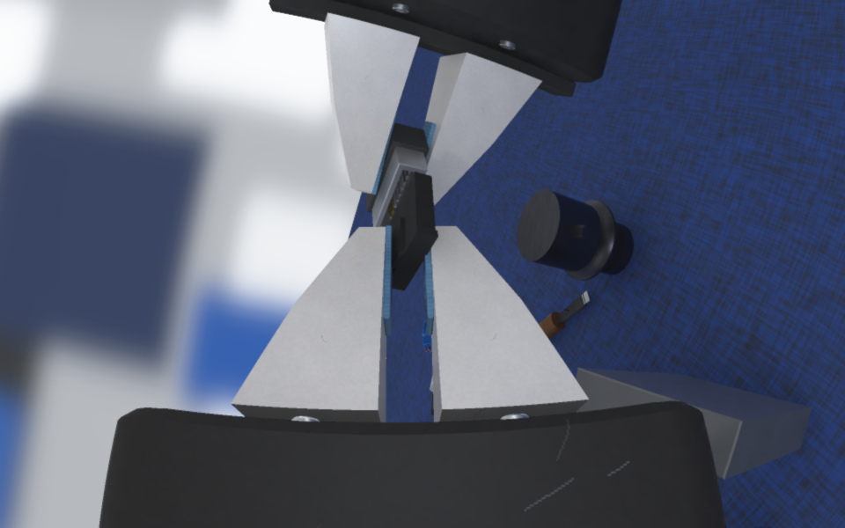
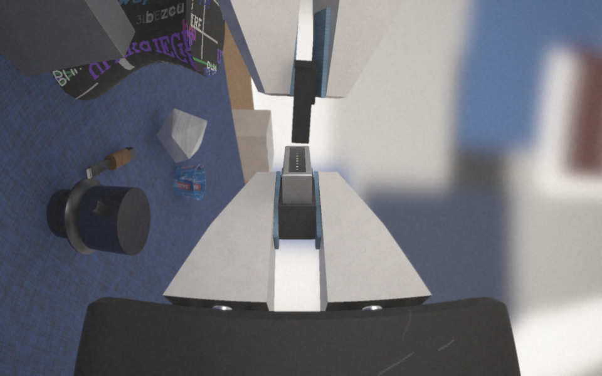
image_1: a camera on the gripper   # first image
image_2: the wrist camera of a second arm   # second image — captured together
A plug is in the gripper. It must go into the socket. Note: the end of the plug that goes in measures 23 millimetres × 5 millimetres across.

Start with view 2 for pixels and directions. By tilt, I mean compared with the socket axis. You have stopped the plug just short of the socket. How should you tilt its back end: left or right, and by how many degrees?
Left, 3.1°

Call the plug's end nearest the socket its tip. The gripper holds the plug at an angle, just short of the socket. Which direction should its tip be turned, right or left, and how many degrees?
Right, 3.1 degrees

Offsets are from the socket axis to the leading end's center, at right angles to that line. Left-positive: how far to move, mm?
1 mm

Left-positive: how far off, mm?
-1 mm

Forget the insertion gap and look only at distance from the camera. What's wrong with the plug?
Too close to the camera.

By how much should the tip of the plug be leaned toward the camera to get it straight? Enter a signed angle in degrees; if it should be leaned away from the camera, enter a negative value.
-7.6°
